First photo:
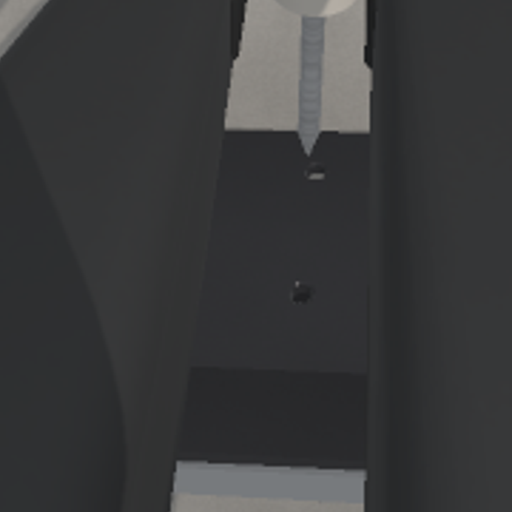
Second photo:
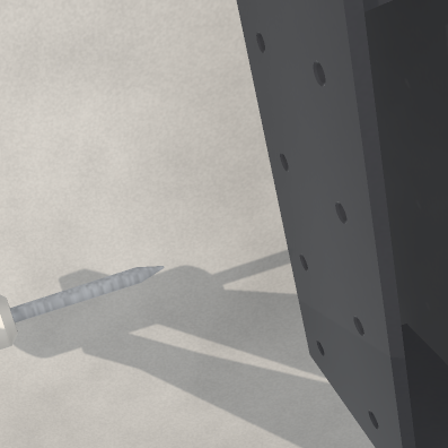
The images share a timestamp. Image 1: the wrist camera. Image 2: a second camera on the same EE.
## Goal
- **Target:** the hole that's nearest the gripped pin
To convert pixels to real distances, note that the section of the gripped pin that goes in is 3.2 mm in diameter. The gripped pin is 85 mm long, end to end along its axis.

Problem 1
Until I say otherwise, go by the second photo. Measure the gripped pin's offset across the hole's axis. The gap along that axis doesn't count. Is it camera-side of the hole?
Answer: Yes.
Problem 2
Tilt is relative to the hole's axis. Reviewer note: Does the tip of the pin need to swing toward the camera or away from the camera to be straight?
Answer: The tip needs to swing 9° toward the camera.
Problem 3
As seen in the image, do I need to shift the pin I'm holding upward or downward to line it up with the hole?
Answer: downward
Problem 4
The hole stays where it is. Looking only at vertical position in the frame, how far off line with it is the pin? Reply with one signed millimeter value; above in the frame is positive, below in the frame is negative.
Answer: +0.8 mm
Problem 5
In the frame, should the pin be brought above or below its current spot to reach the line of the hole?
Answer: Below
